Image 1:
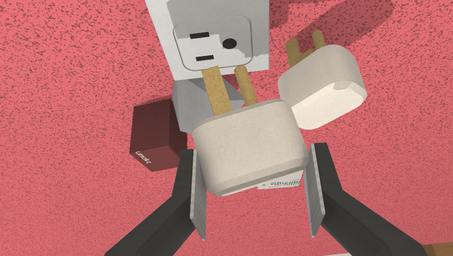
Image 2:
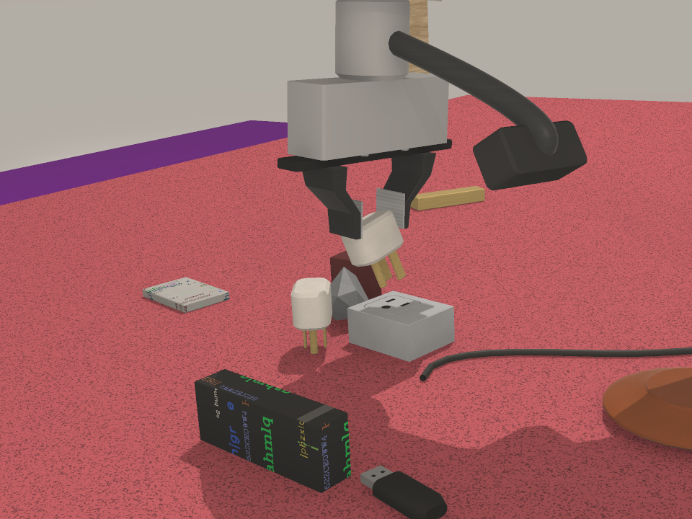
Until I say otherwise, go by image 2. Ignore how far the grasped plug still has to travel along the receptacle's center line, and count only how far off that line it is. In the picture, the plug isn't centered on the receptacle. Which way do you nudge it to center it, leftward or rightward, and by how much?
Rightward, 0.9 mm
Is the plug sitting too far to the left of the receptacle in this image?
Yes
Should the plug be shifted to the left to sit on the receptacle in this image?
No
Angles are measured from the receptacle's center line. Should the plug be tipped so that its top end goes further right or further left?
right
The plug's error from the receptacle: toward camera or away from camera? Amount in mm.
Toward camera, 3.4 mm.
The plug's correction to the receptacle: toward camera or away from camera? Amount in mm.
Away from camera, 3.4 mm.
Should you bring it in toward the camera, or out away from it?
Out away from it
